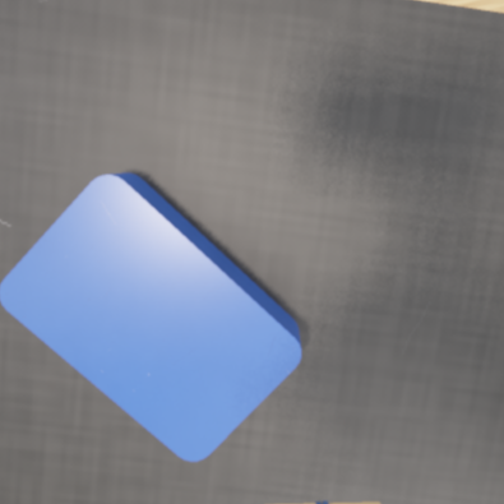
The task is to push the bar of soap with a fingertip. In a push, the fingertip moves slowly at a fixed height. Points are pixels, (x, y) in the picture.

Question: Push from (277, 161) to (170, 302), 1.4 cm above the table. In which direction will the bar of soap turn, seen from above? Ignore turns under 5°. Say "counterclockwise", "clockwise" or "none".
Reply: none
